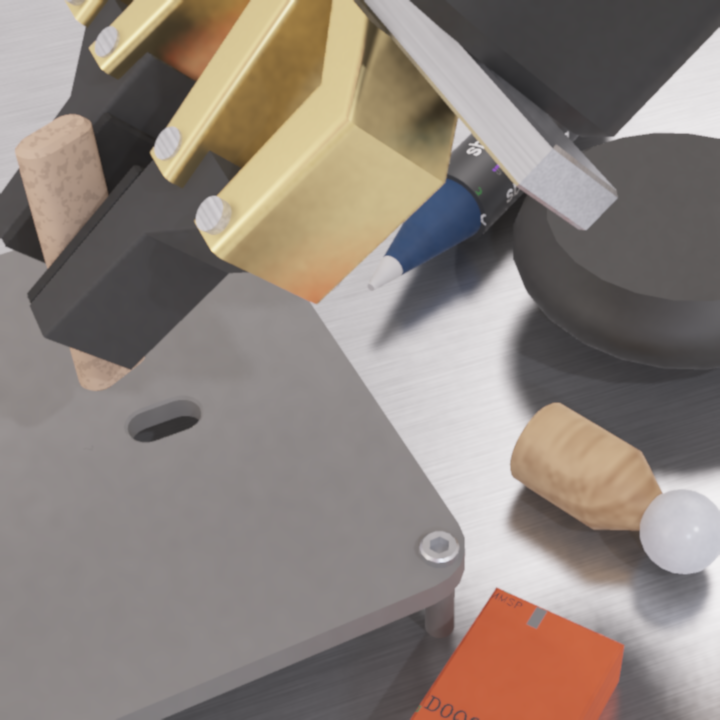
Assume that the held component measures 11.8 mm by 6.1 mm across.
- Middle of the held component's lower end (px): (113, 371)
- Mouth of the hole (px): (164, 418)
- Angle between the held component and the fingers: 49°
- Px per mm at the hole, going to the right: 5.7
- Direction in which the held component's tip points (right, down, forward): [0.09, 0.77, 0.63]
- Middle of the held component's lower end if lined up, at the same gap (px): (139, 301)
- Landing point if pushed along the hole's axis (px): (141, 488)
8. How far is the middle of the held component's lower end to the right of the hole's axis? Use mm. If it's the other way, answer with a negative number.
-6.3
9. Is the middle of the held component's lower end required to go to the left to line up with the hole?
No
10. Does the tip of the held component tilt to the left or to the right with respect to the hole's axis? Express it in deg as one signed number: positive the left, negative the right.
-1
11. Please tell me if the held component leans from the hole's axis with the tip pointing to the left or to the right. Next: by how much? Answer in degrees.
1° right
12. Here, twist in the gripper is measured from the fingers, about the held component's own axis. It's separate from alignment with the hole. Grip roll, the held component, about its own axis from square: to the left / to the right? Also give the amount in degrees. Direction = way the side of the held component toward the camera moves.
27° right
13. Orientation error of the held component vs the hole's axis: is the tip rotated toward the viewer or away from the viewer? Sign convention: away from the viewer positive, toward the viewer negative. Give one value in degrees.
-6
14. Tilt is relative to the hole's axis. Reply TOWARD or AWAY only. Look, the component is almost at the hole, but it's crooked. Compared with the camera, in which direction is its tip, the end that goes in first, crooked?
TOWARD
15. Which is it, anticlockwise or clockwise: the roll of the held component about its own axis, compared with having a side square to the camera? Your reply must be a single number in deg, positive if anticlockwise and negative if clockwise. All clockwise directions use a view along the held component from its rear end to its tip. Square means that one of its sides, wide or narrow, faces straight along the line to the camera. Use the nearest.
35
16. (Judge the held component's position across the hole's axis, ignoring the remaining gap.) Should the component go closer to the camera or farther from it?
Farther
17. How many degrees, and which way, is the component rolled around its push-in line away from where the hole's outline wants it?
27° counterclockwise.
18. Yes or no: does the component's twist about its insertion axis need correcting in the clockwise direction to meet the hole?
Yes
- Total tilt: 6°
